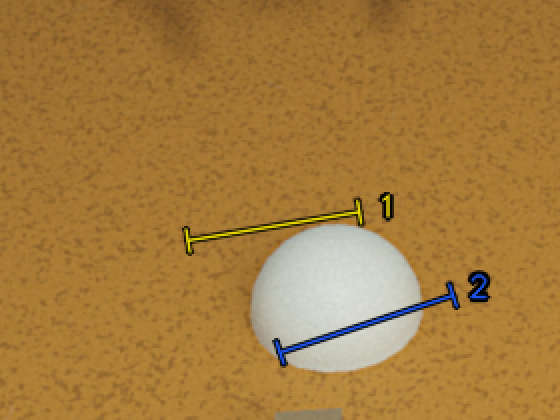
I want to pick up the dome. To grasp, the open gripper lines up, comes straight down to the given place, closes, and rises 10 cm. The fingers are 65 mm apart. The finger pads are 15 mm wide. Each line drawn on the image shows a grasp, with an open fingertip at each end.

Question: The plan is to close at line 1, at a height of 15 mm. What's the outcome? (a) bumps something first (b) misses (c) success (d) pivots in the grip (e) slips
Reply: b
